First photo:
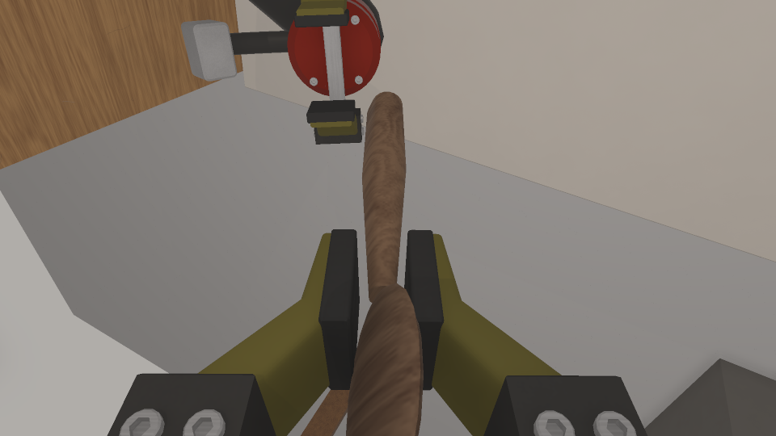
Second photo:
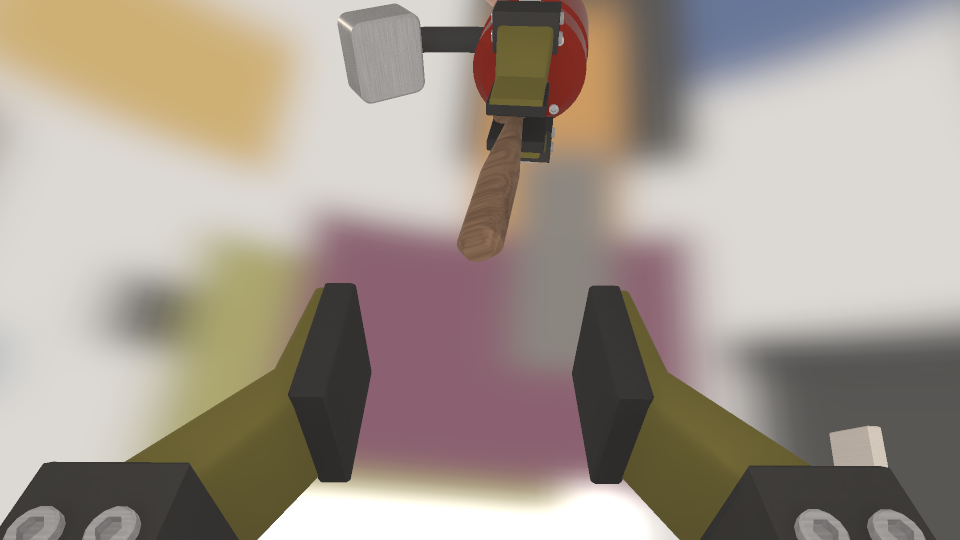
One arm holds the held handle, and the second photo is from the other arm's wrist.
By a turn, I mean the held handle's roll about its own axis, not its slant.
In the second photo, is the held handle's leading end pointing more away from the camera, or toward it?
toward
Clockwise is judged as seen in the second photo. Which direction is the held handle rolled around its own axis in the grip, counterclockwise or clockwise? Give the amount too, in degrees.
26 deg counterclockwise
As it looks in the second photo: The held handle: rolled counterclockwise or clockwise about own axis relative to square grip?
counterclockwise
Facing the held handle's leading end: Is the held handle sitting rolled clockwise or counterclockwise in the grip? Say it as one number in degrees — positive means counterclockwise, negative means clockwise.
26
